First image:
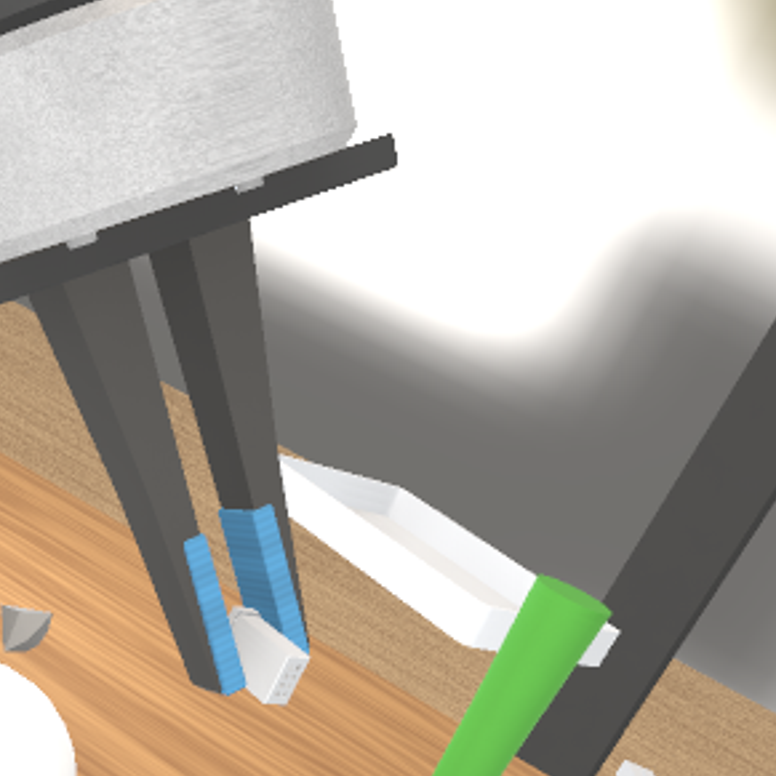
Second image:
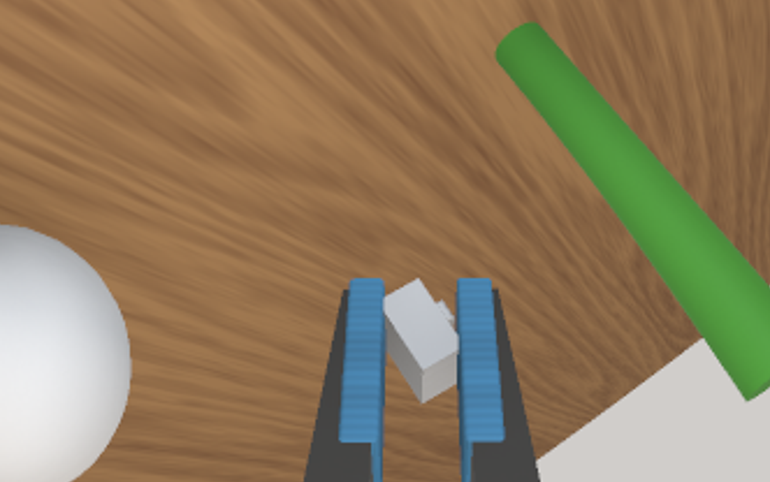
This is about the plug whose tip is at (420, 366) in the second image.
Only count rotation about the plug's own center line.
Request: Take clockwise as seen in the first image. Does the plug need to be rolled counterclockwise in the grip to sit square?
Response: Yes

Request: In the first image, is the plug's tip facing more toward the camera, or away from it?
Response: Toward

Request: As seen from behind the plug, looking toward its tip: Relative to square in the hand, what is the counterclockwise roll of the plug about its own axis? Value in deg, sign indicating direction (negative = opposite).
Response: 31.4
